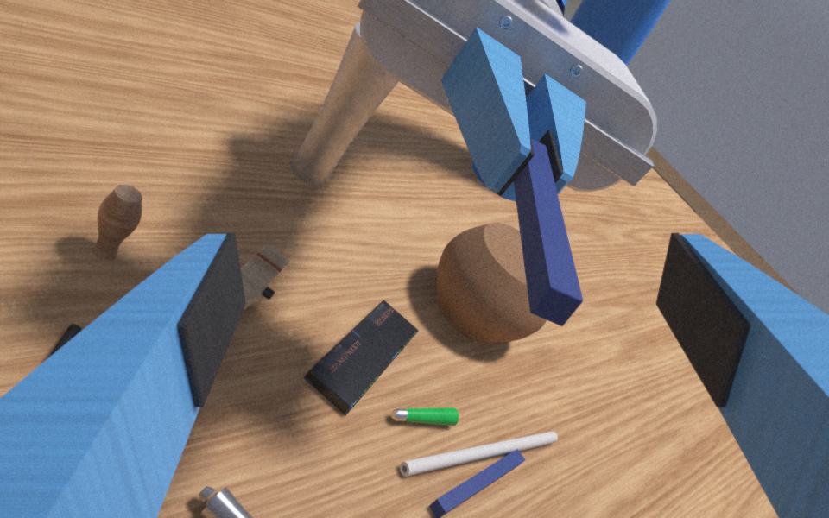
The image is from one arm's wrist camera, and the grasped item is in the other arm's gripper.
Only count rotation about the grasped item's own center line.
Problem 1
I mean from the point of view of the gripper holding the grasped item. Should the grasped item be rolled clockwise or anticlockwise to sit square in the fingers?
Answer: Anticlockwise
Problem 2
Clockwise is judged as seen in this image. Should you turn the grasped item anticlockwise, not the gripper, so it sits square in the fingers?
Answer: No
